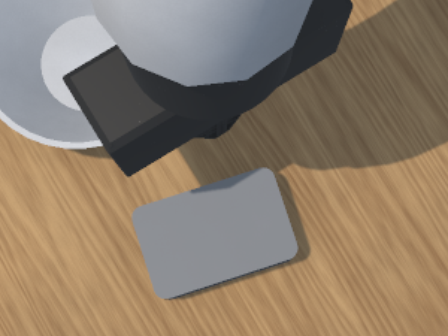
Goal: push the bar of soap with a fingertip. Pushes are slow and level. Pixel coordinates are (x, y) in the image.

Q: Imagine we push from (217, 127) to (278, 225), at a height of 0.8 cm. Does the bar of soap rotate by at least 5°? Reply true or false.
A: true
